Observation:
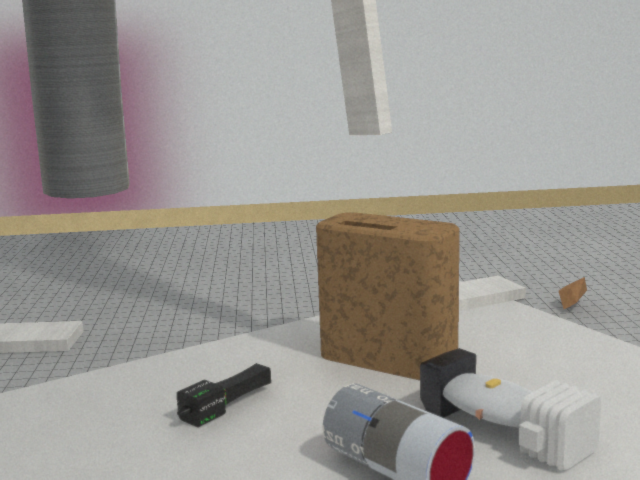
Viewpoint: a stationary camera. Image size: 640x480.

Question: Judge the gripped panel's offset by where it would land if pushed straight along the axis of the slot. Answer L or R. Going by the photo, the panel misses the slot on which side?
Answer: R
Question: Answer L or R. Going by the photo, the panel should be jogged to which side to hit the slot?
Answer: L
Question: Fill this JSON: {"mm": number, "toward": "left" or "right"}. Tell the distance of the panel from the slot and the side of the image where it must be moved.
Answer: {"mm": 2.3, "toward": "left"}
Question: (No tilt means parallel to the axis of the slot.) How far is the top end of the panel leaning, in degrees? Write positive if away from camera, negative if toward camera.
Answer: +4°
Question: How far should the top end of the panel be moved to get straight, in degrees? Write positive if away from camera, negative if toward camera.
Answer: -4°
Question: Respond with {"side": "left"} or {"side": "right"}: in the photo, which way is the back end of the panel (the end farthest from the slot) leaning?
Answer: {"side": "left"}
